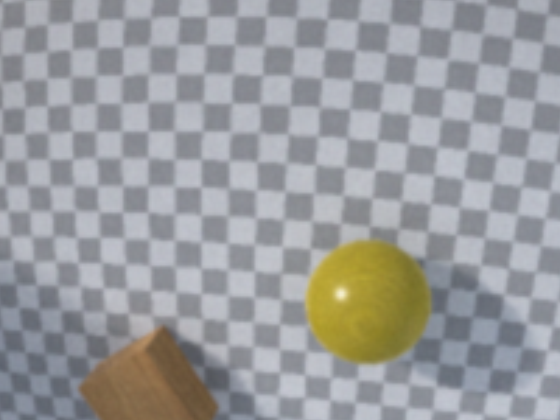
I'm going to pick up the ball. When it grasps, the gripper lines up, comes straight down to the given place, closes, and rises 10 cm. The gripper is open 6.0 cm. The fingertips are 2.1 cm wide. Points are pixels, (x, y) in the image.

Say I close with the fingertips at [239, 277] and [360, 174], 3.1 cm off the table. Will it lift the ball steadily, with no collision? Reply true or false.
false
